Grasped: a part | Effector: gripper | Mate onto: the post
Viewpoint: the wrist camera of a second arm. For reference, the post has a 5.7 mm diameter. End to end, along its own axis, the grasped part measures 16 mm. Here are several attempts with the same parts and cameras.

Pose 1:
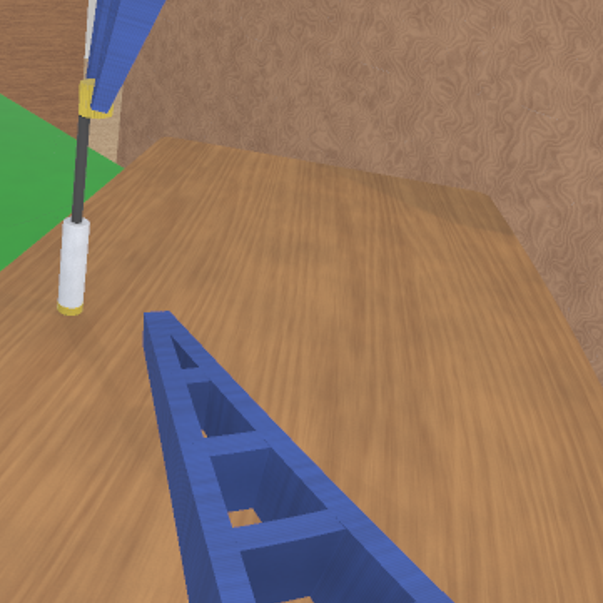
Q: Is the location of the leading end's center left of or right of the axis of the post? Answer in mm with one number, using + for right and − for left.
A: 5

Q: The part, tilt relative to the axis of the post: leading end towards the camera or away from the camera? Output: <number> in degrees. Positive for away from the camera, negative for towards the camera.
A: 2

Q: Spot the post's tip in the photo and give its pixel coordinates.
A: (84, 116)

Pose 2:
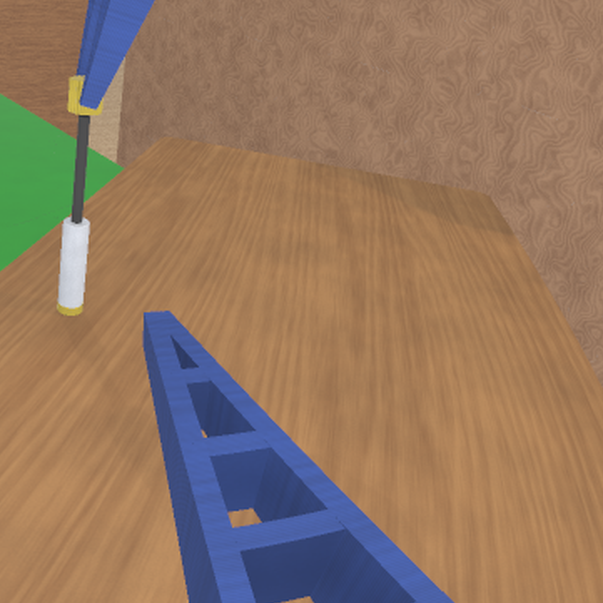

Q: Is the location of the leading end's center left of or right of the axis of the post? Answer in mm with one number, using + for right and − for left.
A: 0

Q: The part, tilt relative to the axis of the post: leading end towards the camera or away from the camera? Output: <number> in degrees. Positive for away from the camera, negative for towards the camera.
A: 0

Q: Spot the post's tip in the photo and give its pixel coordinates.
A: (84, 116)

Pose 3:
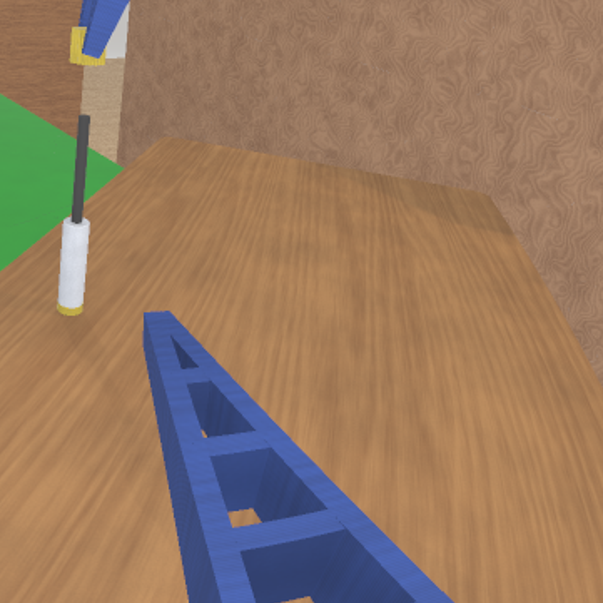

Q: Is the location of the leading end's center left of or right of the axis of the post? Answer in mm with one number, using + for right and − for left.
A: 0

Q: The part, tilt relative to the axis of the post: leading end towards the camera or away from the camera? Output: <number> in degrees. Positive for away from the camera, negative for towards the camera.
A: 0

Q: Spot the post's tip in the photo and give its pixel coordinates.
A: (84, 116)

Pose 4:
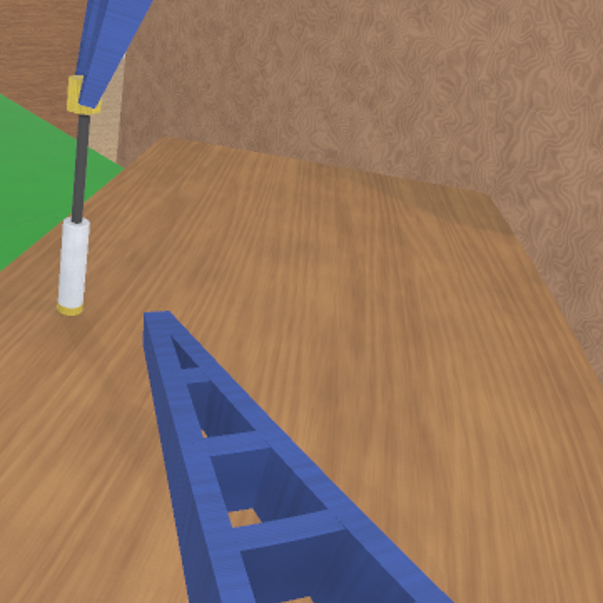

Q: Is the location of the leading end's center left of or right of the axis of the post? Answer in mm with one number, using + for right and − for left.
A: -1

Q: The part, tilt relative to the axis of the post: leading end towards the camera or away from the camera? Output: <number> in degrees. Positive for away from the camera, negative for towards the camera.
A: -1

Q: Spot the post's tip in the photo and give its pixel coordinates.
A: (84, 116)

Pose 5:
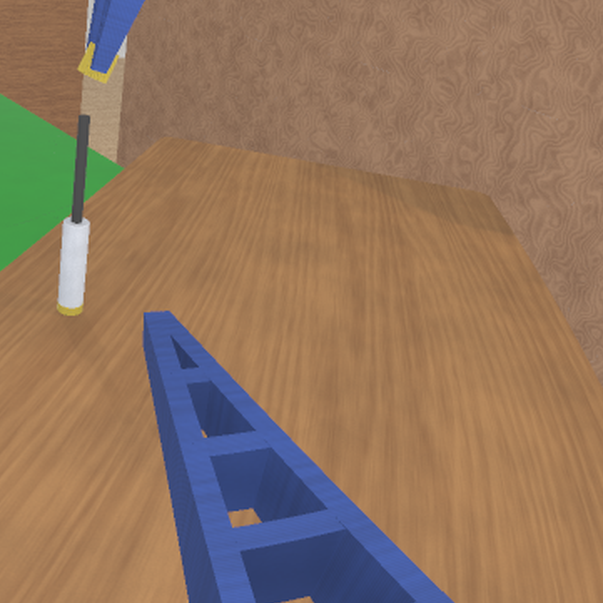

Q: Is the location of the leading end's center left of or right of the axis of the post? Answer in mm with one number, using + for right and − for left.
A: 2

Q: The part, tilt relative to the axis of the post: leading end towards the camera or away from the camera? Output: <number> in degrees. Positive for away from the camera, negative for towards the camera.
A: -5

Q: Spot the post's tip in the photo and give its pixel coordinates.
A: (84, 116)

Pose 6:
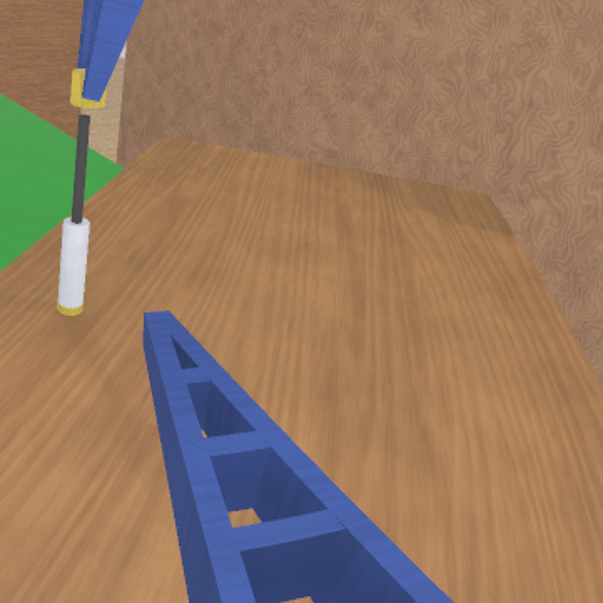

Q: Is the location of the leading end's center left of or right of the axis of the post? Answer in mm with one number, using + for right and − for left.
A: 1

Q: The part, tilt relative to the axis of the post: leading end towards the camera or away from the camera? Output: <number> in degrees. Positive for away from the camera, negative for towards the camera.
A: 0

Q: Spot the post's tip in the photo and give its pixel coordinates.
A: (84, 116)

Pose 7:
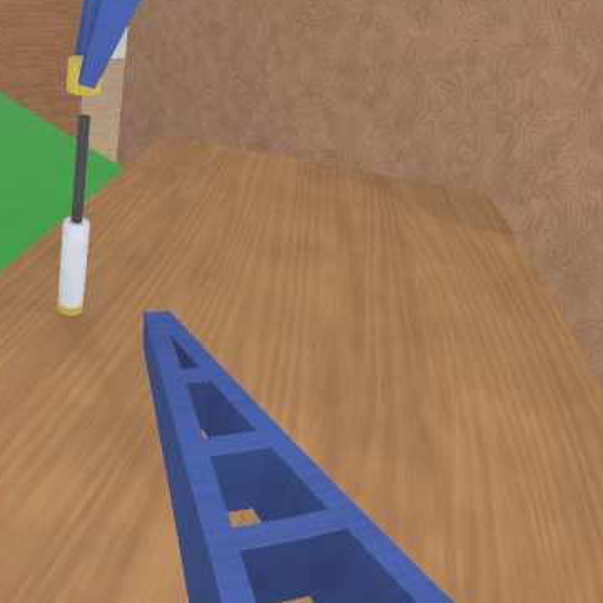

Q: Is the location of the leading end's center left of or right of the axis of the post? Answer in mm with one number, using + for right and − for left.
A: -1

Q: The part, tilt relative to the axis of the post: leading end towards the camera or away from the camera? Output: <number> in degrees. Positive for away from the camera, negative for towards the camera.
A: 4

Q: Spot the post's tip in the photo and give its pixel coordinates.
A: (84, 116)

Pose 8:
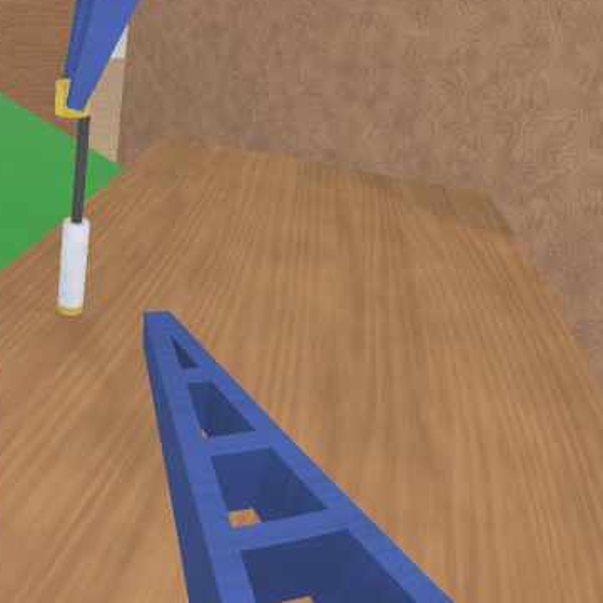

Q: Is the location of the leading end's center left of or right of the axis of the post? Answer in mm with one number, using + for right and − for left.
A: -6

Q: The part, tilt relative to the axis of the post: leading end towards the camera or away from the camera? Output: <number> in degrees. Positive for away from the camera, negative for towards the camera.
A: -2

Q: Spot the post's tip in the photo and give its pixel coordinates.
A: (84, 116)
